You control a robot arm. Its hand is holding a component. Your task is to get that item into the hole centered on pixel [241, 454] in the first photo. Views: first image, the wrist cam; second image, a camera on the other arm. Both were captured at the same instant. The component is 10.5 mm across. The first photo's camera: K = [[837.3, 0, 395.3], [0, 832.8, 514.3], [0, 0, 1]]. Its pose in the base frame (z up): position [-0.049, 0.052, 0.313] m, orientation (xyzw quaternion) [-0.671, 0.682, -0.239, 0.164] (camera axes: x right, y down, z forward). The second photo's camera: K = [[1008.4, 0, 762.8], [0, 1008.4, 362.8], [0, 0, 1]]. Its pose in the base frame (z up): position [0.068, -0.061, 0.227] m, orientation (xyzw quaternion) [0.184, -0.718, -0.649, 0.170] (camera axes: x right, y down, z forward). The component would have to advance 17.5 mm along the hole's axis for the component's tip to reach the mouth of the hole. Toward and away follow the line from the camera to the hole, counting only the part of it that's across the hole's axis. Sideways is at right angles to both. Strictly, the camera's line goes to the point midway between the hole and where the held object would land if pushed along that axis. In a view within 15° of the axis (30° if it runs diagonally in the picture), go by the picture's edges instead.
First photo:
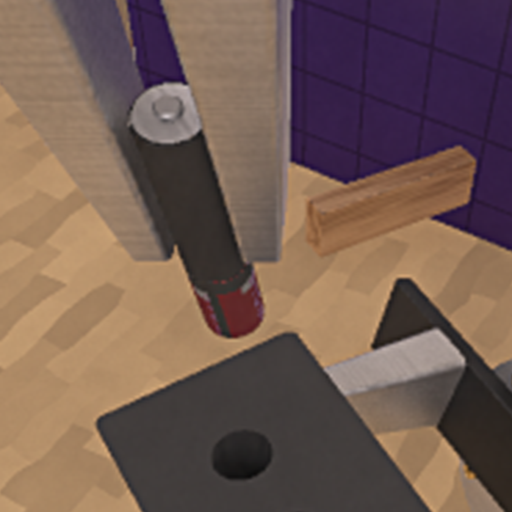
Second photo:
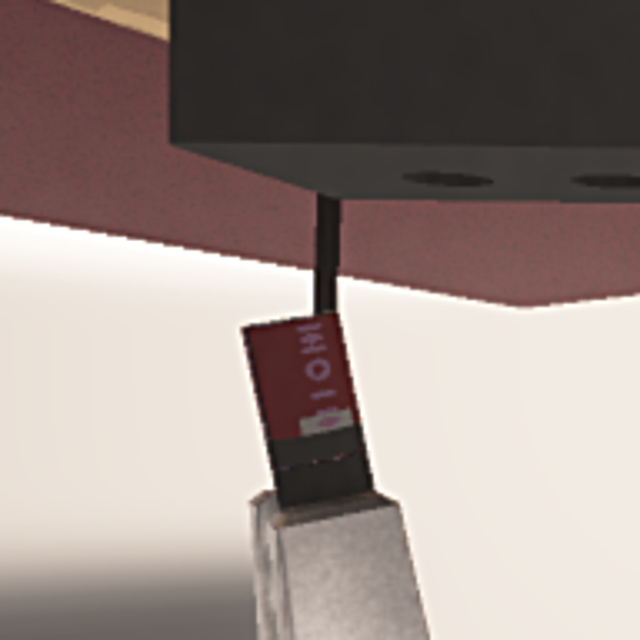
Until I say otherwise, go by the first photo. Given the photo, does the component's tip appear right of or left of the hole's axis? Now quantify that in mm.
5.6 mm right
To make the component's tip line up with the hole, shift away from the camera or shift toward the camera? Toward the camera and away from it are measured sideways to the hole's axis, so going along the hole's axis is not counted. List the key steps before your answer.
The first photo: tip at (234, 313), hole at (241, 454)
The second photo: tip at (290, 317), hole at (447, 179)
Let g be the gap along the axis, d the offset away from the first photo's camera, and s the offset to the right in the first photo
s ≈ 5.6 mm
In the first photo it looks 23.7 mm out along the axis: 0.59 g + 0.81 d - 0.02 s = 23.7
In the second photo it looks 16.6 mm out along the axis: 0.99 g + 0.01 d - 0.14 s = 16.6
Solving: g = 17.4 mm, d = 16.7 mm
So: toward
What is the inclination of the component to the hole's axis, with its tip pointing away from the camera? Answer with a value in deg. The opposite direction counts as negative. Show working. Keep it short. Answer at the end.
If it were straight, the component would be seen about 45° from end-on
It's seen about 35° from end-on
Its rear end leans 45 - 35 = 10° toward the camera, so its tip points away from the camera
So: +10
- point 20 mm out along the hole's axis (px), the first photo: (219, 383)
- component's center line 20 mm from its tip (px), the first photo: (210, 238)
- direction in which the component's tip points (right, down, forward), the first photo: [0.00, 0.34, 0.94]
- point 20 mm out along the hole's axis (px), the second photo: (446, 341)
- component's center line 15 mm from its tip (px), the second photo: (317, 445)
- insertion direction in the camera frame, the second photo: [0.01, -1.00, -0.02]
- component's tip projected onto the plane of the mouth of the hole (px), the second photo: (290, 164)
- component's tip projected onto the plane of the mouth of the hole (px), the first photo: (251, 378)
